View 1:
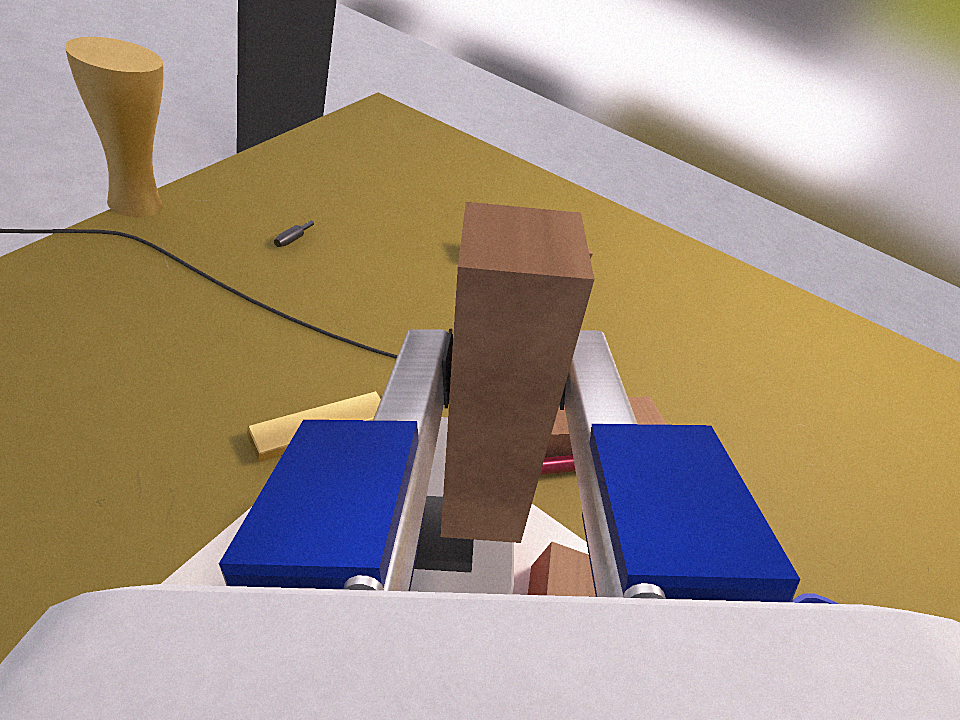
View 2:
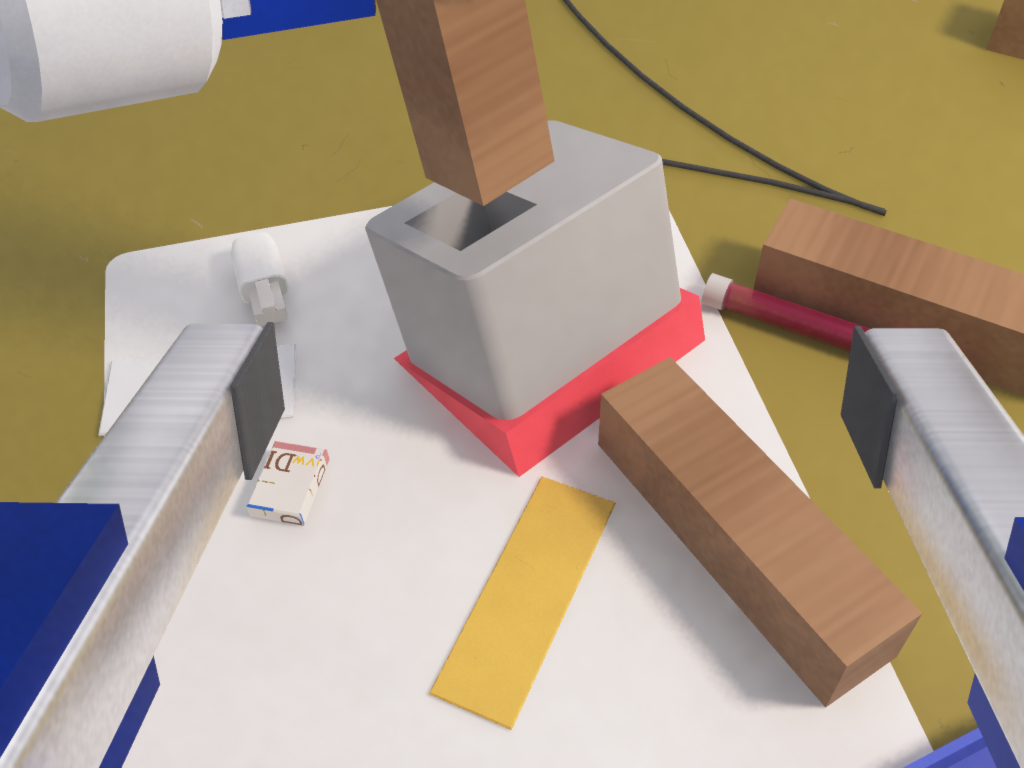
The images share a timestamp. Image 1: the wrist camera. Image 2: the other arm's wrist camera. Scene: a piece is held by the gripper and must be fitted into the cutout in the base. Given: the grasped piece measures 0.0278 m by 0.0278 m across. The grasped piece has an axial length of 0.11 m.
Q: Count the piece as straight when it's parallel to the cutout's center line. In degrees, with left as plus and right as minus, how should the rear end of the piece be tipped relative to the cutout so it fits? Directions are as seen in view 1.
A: +3°
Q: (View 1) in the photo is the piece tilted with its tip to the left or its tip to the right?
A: left
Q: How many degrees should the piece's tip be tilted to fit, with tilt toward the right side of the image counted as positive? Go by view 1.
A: 3°
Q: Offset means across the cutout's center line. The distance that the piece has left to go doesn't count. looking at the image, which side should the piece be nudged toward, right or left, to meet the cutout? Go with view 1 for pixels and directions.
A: left
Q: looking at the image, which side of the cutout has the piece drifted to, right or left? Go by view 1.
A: right
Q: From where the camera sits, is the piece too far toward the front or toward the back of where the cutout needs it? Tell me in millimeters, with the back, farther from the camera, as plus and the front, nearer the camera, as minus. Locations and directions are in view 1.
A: -2 mm
